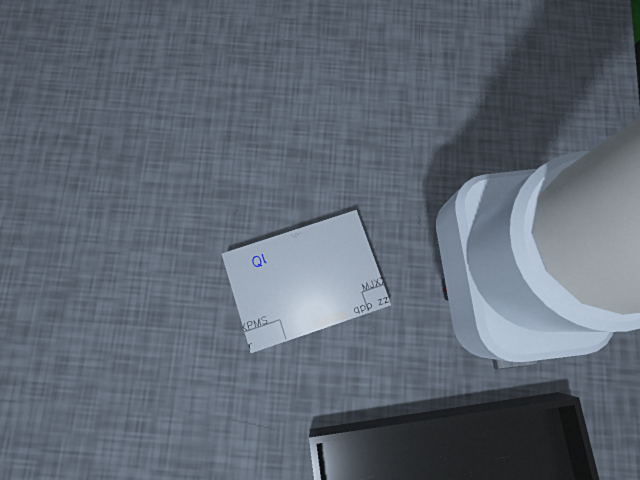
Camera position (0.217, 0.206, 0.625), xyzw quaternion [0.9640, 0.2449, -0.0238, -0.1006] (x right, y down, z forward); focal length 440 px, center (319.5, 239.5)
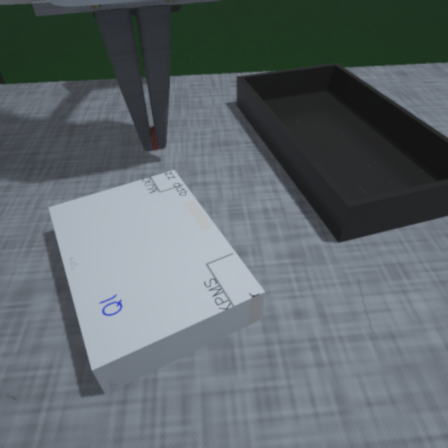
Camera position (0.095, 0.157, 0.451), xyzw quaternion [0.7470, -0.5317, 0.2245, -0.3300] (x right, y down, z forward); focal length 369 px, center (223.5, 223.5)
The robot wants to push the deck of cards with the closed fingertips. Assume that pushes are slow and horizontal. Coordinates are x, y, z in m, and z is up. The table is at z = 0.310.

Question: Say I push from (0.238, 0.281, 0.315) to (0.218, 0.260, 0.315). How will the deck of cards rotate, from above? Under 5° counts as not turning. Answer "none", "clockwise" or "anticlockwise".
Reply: none
